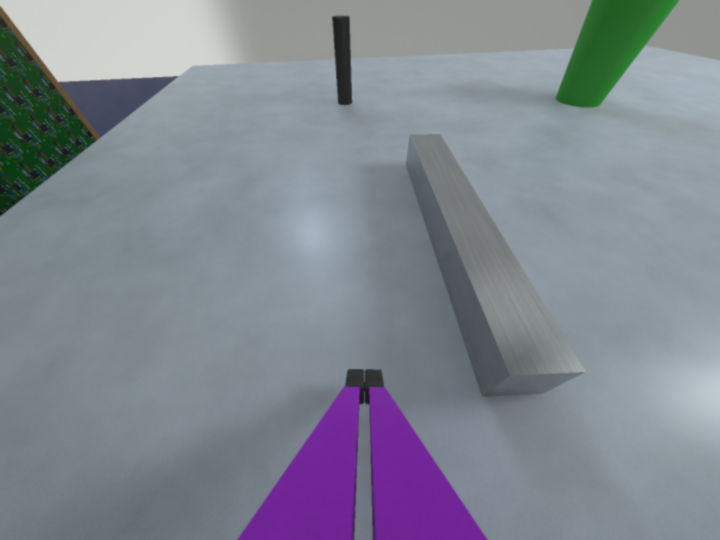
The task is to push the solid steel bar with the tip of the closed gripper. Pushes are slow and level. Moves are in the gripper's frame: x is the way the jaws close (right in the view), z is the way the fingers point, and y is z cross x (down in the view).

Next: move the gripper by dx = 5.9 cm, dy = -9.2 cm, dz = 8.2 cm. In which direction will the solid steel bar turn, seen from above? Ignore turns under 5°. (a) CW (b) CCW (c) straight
c

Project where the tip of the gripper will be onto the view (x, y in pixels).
(441, 215)
